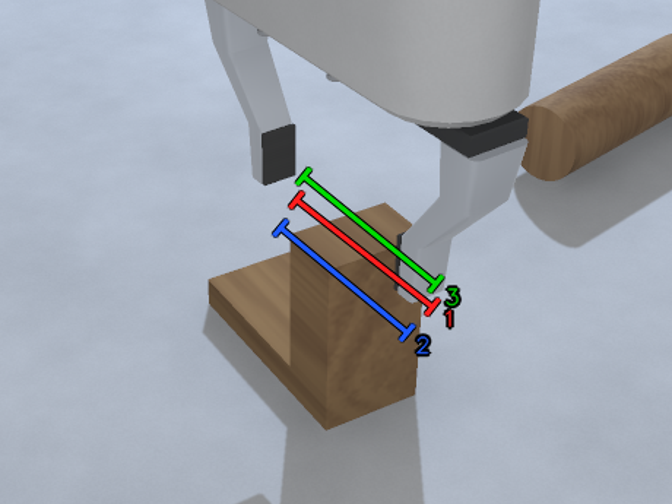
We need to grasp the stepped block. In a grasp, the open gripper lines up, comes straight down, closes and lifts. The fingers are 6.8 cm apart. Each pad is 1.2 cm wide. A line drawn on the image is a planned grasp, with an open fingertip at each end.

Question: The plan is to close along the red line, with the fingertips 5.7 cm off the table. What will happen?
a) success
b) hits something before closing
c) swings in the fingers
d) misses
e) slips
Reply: a
